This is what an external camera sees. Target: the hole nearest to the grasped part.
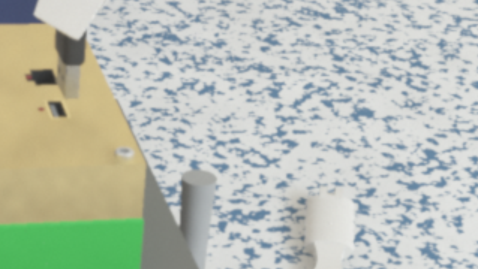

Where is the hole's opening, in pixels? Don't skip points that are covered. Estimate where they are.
(57, 109)
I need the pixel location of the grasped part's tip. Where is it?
(67, 90)
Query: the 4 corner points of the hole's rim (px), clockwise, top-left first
(46, 101), (61, 100), (68, 117), (53, 117)
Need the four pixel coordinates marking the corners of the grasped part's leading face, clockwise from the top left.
(56, 82), (69, 81), (78, 98), (64, 99)
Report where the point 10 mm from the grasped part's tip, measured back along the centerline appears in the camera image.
(69, 61)
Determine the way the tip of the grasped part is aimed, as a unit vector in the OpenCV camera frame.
[-0.07, 0.82, 0.56]
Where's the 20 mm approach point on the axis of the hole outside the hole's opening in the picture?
(59, 50)
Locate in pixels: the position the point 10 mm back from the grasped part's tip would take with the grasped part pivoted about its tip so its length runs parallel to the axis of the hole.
(68, 61)
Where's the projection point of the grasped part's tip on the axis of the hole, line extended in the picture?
(58, 91)
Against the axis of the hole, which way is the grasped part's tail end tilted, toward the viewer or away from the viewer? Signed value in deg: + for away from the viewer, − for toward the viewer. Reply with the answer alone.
-2.0
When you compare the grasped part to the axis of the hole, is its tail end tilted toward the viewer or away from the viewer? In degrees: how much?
2.0° toward
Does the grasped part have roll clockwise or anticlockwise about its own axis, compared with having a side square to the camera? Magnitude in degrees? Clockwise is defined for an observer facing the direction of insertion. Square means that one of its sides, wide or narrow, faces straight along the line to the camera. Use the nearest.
14.8° anticlockwise
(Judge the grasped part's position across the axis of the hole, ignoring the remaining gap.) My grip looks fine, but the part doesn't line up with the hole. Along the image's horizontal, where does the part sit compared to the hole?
To the right of it.
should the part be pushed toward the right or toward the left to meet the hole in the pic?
toward the left
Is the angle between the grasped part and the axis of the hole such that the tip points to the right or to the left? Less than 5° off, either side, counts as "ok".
ok
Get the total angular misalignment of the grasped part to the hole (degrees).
2.0
